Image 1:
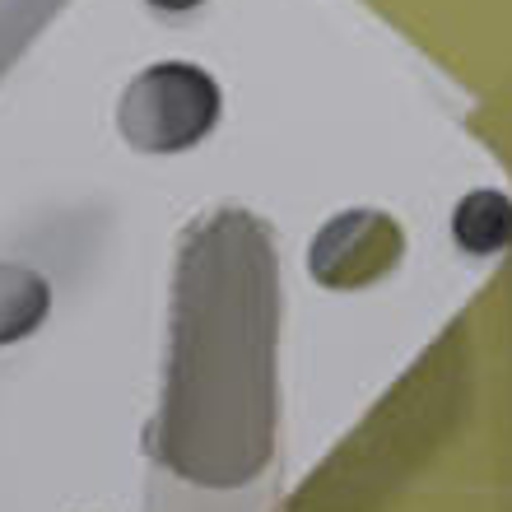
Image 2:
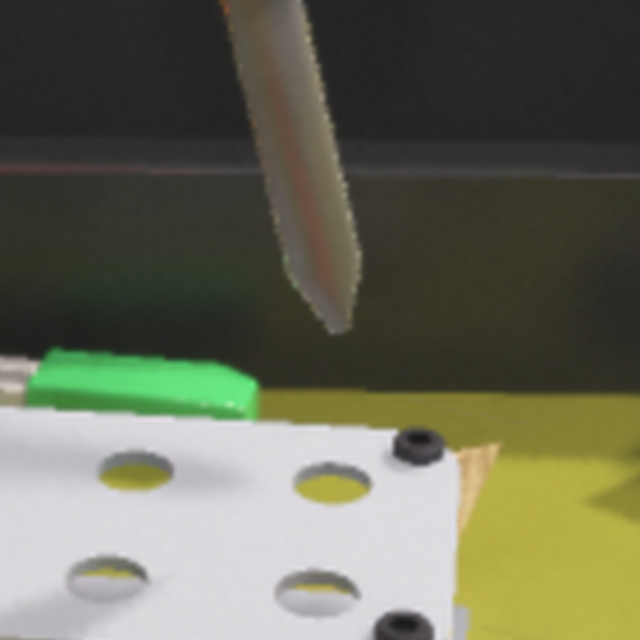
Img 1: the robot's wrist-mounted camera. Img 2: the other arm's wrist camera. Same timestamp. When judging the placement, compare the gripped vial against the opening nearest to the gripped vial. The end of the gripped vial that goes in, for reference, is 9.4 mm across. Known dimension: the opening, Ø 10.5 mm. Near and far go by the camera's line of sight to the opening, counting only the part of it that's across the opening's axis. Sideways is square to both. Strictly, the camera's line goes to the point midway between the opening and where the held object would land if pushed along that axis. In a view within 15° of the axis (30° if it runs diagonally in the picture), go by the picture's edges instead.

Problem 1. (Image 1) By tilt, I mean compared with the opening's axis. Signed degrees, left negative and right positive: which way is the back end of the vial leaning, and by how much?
-16°
